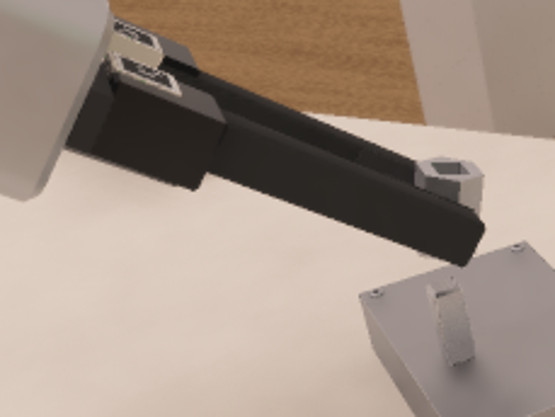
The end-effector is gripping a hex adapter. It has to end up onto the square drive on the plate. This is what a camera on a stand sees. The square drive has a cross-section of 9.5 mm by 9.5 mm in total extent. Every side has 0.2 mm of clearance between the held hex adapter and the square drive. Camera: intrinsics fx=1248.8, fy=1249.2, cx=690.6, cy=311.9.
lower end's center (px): (442, 248)
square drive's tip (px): (443, 285)
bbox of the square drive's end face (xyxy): [427, 276, 459, 294]
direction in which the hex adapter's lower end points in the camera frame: [-0.17, 0.89, 0.43]
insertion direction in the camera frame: [0.09, 0.85, 0.52]
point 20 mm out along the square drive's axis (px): (431, 229)
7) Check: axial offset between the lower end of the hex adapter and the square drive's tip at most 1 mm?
no
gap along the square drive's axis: 11.8 mm
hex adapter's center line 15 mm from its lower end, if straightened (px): (433, 206)
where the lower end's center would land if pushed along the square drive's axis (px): (449, 280)
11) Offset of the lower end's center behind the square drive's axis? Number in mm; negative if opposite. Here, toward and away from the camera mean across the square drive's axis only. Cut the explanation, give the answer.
1.8
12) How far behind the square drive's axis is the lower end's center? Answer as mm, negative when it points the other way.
1.8
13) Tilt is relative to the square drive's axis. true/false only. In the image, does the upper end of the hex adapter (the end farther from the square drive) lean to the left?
false
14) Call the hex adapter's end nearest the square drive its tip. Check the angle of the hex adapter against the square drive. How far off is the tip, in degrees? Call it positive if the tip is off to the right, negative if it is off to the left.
-15°
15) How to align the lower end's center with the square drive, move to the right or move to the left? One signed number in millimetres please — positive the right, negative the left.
-2.3
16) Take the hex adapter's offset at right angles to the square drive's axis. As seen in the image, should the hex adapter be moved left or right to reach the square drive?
Left
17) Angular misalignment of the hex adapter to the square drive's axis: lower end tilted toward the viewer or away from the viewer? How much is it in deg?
2 degrees toward
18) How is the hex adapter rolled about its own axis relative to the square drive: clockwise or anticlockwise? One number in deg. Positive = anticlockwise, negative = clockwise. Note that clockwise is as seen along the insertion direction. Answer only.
-2
